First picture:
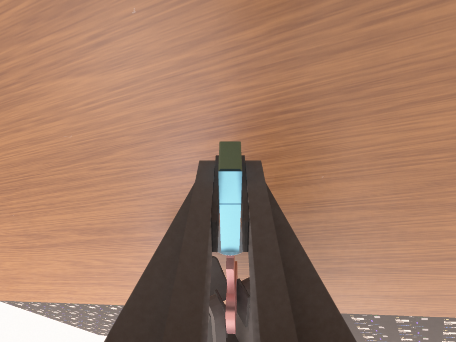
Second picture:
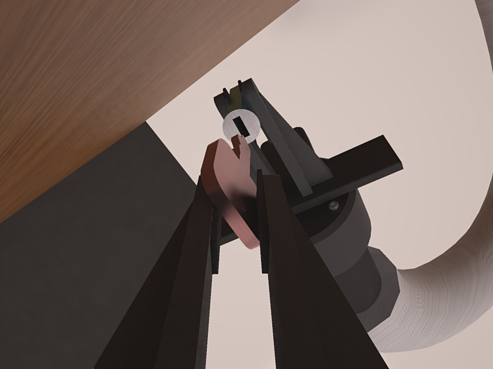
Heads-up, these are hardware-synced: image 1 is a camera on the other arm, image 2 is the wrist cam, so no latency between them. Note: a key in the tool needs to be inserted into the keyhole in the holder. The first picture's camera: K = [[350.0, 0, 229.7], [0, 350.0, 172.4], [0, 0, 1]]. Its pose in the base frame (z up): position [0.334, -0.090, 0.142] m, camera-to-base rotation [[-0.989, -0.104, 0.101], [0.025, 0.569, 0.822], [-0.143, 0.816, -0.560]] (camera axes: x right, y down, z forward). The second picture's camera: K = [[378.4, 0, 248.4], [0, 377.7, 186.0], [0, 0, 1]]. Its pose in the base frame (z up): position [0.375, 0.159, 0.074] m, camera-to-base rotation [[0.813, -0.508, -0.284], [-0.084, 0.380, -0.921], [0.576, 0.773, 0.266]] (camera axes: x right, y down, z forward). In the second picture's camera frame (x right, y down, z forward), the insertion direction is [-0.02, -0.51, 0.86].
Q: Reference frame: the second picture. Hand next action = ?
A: Twist the key 3 degrees clockwise, as seen from its back end. Then guide it straight in.
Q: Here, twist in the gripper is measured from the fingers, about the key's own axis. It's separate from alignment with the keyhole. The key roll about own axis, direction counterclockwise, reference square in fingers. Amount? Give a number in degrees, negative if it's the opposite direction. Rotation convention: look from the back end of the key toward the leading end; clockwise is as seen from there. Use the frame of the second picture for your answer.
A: 31
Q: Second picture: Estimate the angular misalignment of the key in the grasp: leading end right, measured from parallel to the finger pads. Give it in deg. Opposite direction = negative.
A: 2
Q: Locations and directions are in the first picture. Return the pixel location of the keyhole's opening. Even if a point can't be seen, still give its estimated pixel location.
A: (230, 236)
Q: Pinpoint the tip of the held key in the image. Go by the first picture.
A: (230, 254)
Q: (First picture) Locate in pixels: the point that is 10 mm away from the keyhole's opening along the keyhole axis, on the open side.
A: (230, 252)
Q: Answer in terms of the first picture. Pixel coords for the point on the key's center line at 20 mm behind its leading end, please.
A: (231, 280)
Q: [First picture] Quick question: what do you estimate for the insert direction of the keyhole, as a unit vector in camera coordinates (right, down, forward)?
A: [0.00, -0.70, -0.71]
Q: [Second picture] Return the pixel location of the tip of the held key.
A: (241, 139)
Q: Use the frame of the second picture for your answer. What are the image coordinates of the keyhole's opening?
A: (241, 127)
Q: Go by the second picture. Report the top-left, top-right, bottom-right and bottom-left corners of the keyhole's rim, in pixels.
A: (232, 119), (239, 115), (250, 135), (243, 138)
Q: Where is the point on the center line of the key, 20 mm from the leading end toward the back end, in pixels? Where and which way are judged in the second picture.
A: (238, 164)
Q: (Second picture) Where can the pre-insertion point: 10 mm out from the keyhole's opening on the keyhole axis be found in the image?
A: (241, 137)
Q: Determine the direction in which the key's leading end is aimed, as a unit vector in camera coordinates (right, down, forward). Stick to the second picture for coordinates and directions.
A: [0.02, -0.50, 0.87]
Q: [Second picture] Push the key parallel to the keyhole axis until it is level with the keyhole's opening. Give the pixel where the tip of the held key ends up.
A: (241, 127)
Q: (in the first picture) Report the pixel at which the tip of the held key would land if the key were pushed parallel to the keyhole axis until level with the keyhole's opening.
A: (230, 236)
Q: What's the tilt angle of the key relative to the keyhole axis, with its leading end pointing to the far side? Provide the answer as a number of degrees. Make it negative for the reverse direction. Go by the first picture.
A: -1
